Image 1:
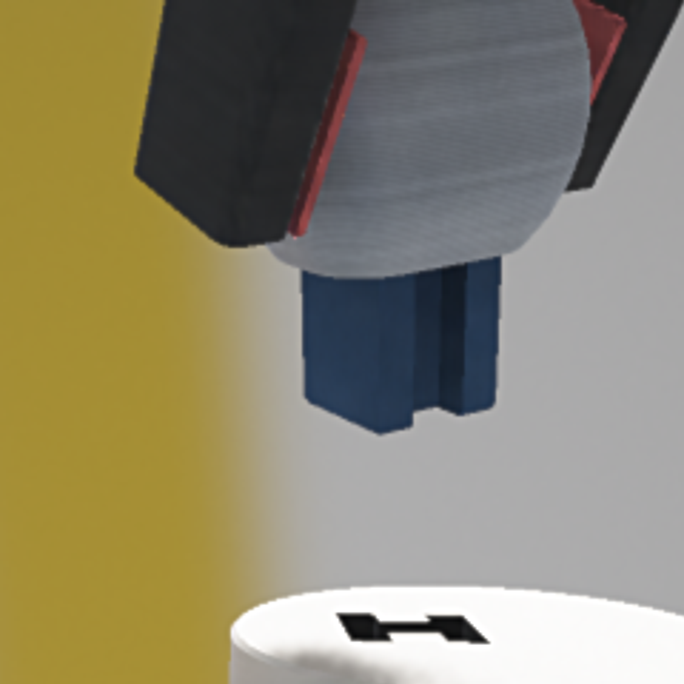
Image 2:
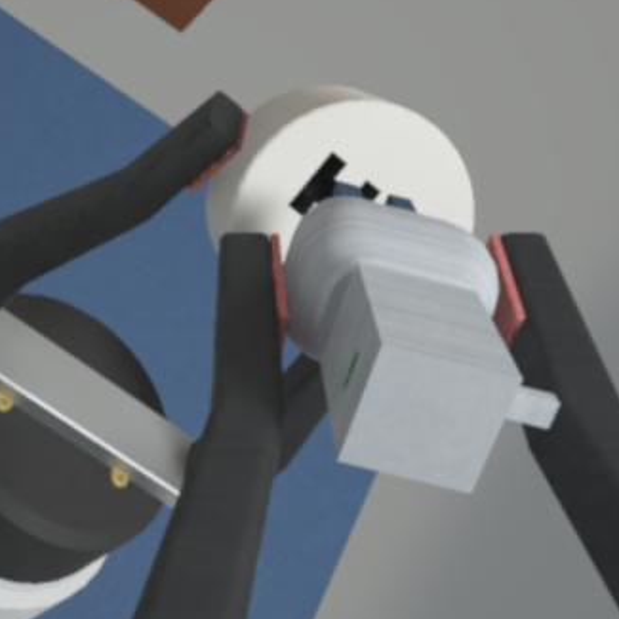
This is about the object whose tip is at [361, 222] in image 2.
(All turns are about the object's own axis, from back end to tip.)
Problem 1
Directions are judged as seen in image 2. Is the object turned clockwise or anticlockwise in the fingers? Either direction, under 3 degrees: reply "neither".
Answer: clockwise

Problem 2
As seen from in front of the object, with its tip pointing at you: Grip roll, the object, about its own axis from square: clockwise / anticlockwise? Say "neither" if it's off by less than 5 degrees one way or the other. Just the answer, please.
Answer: anticlockwise
